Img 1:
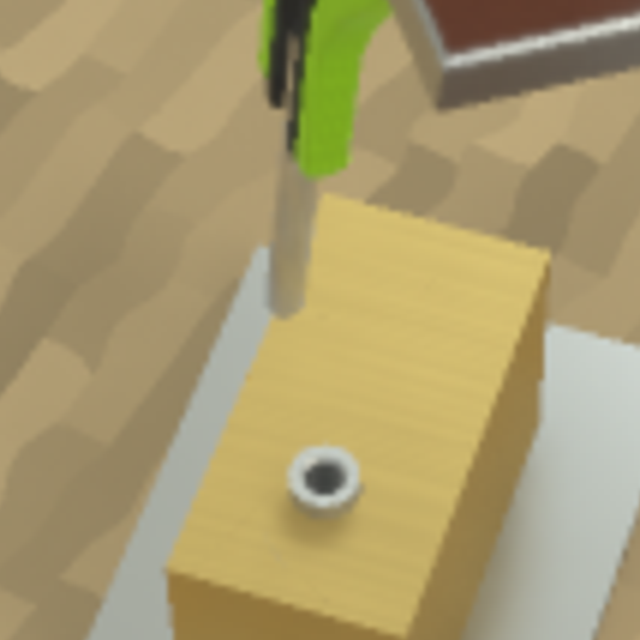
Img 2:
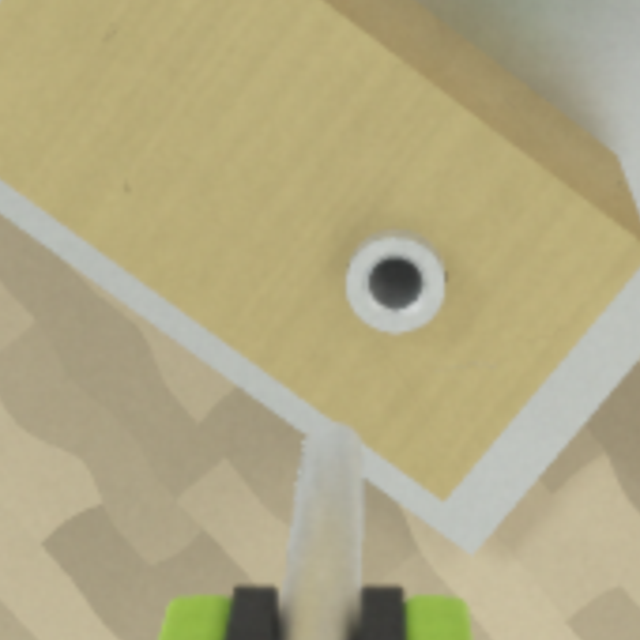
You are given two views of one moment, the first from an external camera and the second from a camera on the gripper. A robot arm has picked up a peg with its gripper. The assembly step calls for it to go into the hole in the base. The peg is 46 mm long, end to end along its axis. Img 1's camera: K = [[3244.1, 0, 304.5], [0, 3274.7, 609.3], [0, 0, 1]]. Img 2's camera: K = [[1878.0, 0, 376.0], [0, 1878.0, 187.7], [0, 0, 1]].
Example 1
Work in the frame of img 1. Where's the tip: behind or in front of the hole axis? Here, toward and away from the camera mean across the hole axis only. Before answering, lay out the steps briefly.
Img 1: tip at (283, 314), hole at (324, 475)
Img 2: tip at (333, 442), hole at (395, 285)
Let g be the gap along the axis, d the offset away from img 1's camera, and s the offset to the right in img 1
s ≈ -3.7 mm
In img 1 it looks 17.3 mm out along the axis: 0.55 g + 0.84 d + 0.01 s = 17.3
In img 2 it looks -3.1 mm across the axis (right is positive): -0.98 d + 0.17 s = -3.1
Solving: g = 27.7 mm, d = 2.5 mm
So: behind

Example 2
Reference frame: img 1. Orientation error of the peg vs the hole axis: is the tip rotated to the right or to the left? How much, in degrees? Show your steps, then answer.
Tip at (283, 314)
20 mm back along its center line: (295, 200)
If it were straight, that would be at (277, 197)
The difference has a component of 18.4 px to the right
At about 9.8 px/mm, that's 18.4 / 9.8 = 1.9 mm
Its tail end leans asin(1.9 / 20) = 5° that way, so its tip points to the left
So: left, 5°

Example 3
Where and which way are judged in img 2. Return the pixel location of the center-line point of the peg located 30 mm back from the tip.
(320, 603)

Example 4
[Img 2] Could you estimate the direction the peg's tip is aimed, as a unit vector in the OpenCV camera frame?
[0.00, -0.15, 0.99]

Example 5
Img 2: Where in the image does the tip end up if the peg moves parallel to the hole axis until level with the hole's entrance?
(354, 318)

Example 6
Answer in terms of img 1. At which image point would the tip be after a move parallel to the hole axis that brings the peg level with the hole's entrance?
(291, 458)
